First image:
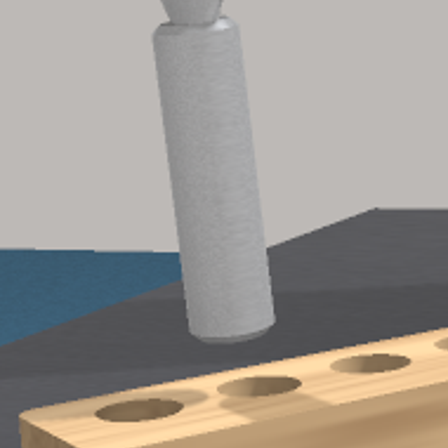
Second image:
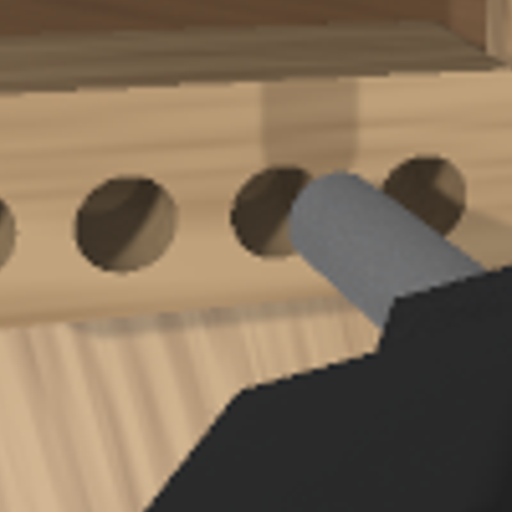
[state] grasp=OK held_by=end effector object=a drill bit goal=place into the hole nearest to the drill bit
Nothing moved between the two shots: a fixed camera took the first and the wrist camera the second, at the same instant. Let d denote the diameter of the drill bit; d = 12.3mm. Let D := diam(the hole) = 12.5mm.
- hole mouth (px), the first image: (259, 386)
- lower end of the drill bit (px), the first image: (233, 333)
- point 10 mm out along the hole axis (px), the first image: (254, 318)
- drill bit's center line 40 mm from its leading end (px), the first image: (198, 56)
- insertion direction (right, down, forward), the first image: [0.06, 0.99, 0.13]
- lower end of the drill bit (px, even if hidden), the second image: (332, 217)
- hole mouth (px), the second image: (279, 212)
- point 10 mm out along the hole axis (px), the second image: (299, 236)
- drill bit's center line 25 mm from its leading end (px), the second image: (406, 278)
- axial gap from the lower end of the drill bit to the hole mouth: 9 mm
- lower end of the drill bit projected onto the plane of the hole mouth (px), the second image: (314, 196)
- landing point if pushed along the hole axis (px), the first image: (237, 393)
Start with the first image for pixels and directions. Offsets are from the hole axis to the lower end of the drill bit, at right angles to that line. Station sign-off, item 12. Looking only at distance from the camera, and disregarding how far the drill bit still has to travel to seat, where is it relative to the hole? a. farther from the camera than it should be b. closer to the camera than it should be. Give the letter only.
b
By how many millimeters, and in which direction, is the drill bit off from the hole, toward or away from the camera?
4 mm toward the camera
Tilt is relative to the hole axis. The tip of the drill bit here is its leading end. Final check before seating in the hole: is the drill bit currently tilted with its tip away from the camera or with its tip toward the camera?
It is tilted with its tip 3° away from the camera.
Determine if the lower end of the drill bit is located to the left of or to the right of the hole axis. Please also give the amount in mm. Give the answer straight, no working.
left, 3 mm
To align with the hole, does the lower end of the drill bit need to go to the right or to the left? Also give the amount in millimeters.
right, 3 mm
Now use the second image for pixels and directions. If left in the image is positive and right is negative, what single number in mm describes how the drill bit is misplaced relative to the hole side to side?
-5 mm
